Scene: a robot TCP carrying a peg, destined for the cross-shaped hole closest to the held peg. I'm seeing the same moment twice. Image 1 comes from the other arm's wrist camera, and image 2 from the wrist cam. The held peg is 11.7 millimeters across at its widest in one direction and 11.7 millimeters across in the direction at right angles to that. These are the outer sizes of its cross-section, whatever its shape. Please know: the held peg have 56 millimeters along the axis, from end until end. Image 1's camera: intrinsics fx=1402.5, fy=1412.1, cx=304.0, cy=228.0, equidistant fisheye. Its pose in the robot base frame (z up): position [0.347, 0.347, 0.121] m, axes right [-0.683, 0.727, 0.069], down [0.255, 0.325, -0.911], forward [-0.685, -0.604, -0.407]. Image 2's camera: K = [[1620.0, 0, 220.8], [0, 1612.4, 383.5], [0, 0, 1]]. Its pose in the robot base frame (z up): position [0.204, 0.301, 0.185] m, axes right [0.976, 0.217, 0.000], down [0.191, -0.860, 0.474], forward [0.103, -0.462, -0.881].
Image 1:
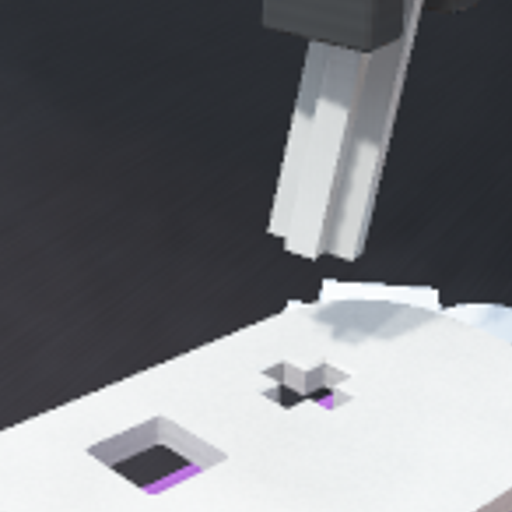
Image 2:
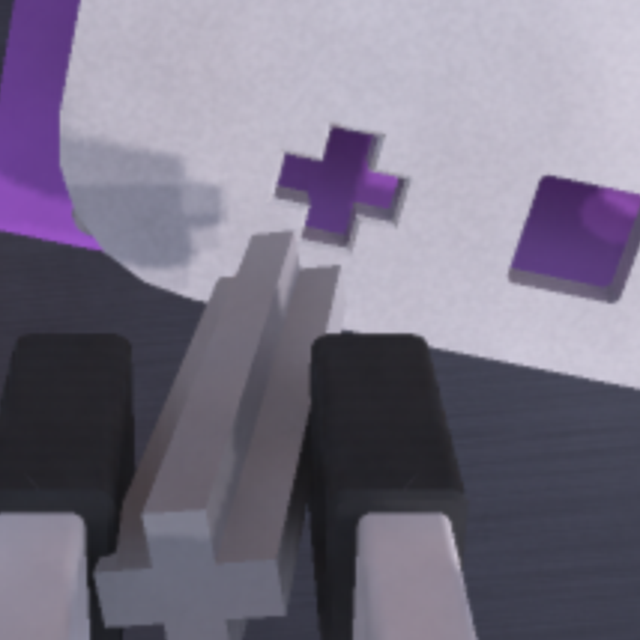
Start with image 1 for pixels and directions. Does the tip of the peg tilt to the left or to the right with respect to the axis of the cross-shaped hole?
Left
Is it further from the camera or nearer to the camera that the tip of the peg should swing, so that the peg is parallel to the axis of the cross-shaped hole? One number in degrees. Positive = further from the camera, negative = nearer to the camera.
5
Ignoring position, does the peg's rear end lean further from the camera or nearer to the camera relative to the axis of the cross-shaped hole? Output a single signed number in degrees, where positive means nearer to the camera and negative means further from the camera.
-5
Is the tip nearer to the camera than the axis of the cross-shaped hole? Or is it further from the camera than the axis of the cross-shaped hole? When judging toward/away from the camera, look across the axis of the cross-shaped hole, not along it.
Further
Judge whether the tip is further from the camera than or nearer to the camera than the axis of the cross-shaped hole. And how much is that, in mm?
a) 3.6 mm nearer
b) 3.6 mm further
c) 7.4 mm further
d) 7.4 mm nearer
c
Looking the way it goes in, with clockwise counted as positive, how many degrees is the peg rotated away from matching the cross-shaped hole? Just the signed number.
-22
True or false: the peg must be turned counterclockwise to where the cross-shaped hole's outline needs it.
False
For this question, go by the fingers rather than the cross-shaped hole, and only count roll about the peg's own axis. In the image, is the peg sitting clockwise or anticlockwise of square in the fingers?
anticlockwise
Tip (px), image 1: (315, 242)
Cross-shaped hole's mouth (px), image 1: (307, 381)
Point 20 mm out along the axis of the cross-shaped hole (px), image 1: (318, 240)
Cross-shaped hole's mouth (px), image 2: (339, 189)
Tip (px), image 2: (282, 291)
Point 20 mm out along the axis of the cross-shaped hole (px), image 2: (353, 270)
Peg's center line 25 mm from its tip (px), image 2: (249, 396)
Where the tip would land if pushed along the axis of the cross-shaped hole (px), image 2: (277, 224)
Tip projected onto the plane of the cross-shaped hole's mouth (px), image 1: (306, 353)
